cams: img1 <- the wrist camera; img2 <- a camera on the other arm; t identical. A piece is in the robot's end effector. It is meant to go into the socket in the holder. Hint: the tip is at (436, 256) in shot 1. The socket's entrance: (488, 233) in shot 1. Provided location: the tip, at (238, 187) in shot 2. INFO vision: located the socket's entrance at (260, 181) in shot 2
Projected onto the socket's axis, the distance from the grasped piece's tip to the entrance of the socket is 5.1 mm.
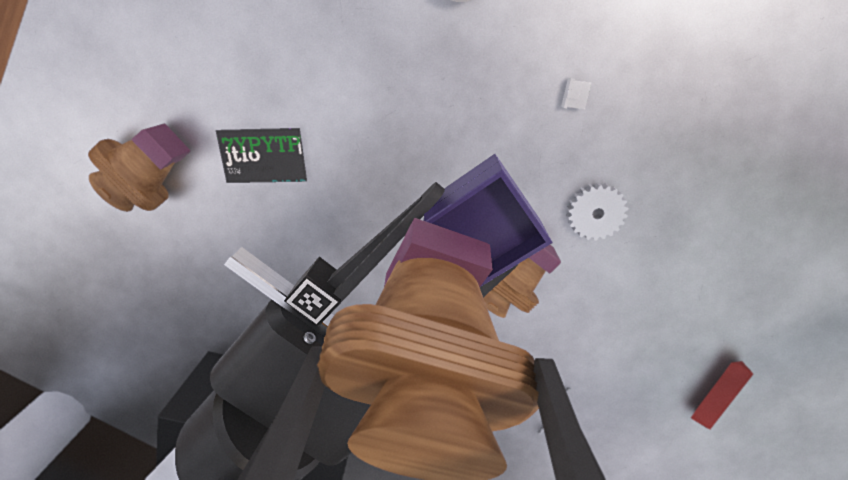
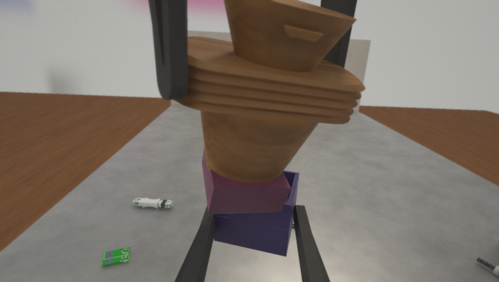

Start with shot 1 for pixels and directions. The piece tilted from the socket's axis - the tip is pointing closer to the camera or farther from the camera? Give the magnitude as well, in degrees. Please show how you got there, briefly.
Tip at (436, 256)
50 mm back along its center line: (431, 392)
If it were straight, that would be at (432, 348)
The difference has a component of 51.2 px farther from the camera
At about 3.36 px/mm, that's 51.2 / 3.36 = 15.2 mm
Its tail end leans asin(15.2 / 50) = 18° that way, so its tip points closer to the camera
=> Closer, 18°
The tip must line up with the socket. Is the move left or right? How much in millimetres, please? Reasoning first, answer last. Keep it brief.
Tip at (436, 256), socket at (488, 233)
Gap along the axis ≈ 5.1 mm
Pushed straight in, it lands at (436, 250)
Its miss has a component of 52.9 px left
Scale that way ≈ 2.94 px/mm
Offset = 52.9 / 2.94 = 18.0 mm
=> Right, 18.0 mm
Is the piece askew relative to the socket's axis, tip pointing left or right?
Right
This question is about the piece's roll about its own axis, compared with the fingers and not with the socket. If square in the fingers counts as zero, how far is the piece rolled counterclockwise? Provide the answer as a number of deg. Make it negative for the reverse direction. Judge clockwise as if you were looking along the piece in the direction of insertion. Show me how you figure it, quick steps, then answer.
Across its tip, its midline runs from (401, 245) to (470, 267)
Square in the fingers, that would run from (399, 255) to (473, 258)
So it's rolled about 21° clockwise
=> -21
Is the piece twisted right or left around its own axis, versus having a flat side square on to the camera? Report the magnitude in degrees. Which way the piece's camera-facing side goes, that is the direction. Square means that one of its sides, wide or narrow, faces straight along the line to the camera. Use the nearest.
Right, 22°
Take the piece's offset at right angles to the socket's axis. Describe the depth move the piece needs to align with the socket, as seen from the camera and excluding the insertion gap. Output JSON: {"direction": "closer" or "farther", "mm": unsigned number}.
{"direction": "closer", "mm": 4.8}
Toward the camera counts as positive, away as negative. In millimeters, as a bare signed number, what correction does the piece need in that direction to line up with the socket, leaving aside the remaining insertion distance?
4.8
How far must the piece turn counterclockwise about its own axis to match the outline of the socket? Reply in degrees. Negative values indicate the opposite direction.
-30
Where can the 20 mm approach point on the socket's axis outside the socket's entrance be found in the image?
(494, 258)
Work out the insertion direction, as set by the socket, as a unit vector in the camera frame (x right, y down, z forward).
[0.04, -0.38, 0.92]
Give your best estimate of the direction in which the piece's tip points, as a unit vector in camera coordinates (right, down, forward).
[0.04, -0.65, 0.76]
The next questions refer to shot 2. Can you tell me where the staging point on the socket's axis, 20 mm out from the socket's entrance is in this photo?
(263, 138)
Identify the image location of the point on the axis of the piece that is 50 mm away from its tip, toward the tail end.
(274, 61)
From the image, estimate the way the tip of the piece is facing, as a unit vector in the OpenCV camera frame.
[-0.23, 0.82, 0.52]
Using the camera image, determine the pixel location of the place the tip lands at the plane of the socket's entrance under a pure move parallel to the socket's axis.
(237, 199)
